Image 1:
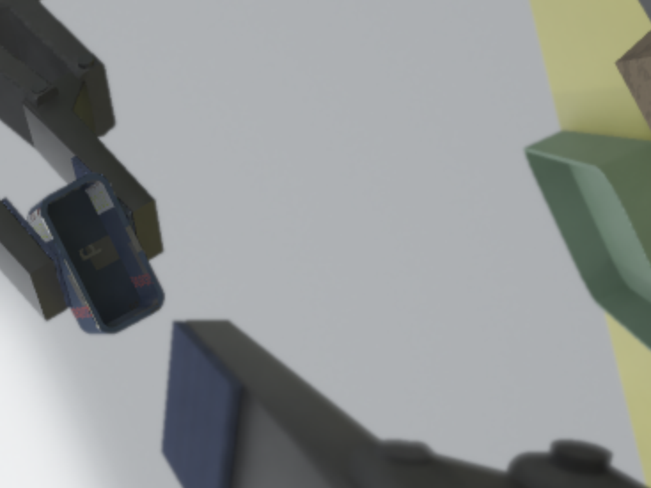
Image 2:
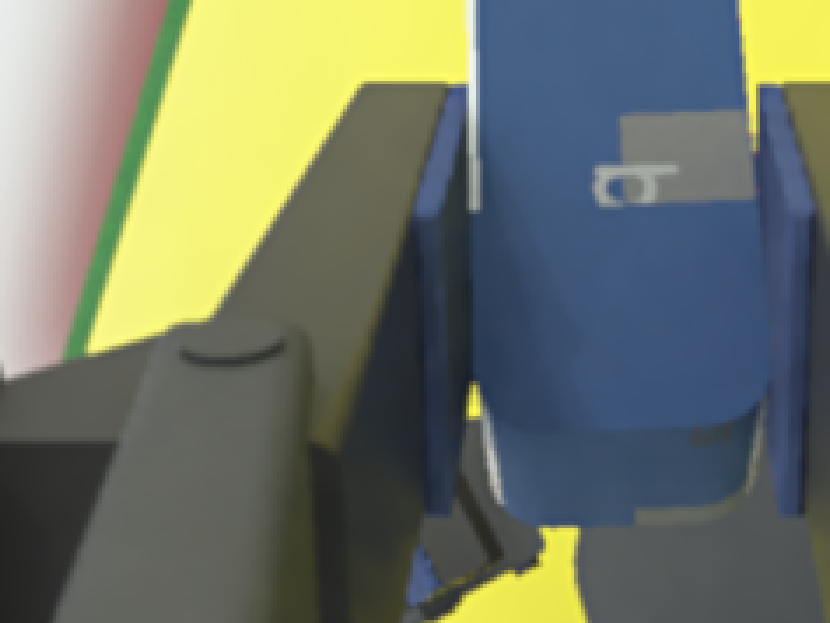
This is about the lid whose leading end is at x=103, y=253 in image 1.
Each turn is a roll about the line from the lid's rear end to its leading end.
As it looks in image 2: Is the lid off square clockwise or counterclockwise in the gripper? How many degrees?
counterclockwise, 3°
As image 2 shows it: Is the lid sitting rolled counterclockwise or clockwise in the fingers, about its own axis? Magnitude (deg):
counterclockwise, 3°
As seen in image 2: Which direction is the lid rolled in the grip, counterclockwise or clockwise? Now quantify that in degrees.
counterclockwise, 3°
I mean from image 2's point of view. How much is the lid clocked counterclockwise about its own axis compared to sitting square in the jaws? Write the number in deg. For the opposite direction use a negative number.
3
